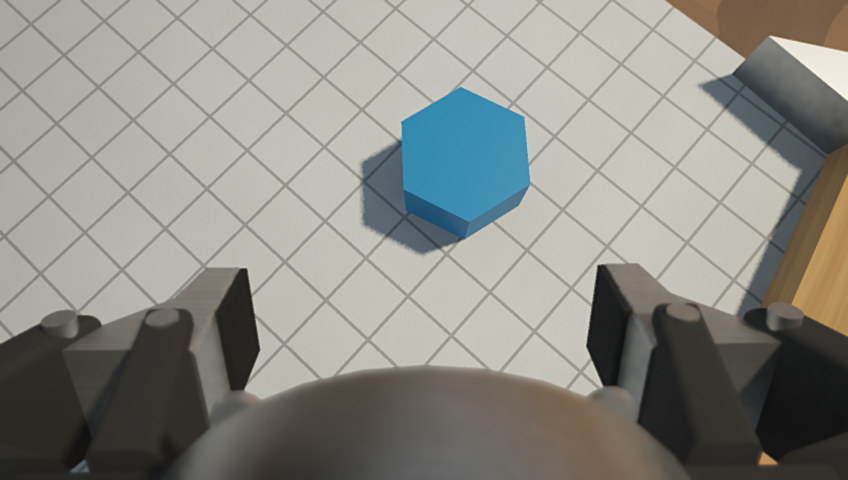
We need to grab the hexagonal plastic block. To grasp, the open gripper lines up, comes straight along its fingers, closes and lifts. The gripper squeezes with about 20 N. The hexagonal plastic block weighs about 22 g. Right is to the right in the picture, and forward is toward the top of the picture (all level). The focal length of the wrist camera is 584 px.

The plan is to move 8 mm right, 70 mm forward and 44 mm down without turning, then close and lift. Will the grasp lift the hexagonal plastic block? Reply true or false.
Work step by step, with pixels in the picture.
Open fingertips: (340, 84) and (558, 82)
Their height above the table: 29 mm
Way in: clear.
Between the pads: nothing. They close 2 mm short of it.
Answer: false
